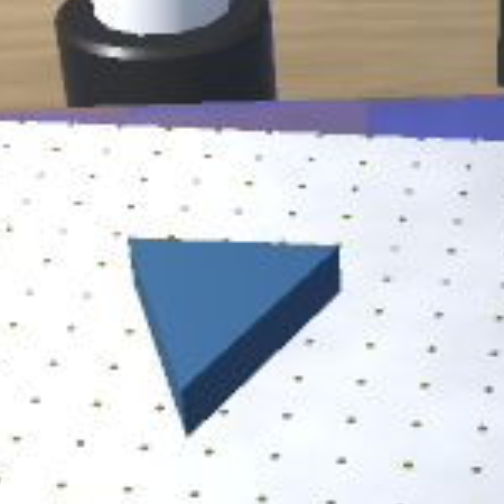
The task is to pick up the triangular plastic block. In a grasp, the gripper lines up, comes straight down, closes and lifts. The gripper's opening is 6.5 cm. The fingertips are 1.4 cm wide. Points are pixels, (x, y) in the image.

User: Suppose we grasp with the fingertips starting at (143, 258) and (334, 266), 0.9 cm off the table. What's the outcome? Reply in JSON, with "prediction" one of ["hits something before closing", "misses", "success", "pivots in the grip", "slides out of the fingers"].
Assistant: {"prediction": "hits something before closing"}
